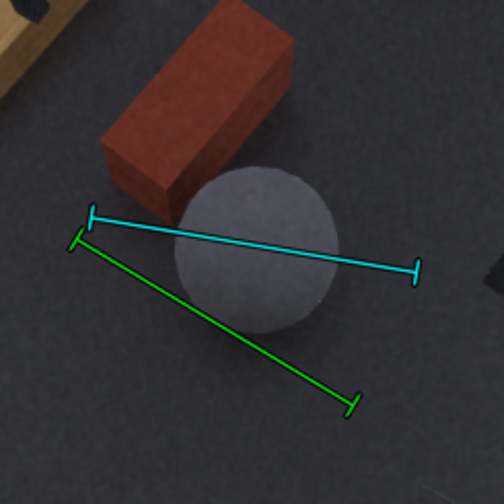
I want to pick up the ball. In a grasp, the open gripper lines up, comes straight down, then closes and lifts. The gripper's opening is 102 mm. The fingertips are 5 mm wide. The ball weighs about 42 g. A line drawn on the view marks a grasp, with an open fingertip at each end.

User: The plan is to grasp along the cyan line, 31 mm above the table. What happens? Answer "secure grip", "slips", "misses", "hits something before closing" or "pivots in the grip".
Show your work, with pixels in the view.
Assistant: Open fingertips: (91, 217) and (416, 272)
Way in: clear.
The fingers overlap it by 20 mm from their tips.
Width at the pads: 48 mm
Once gripped, the pads press on it about 10° from head-on.
Weight: about 42 g
Center of mass: (256, 251), 1 mm horizontally from the middle of where it's gripped
The pads can hold that.
Answer: secure grip
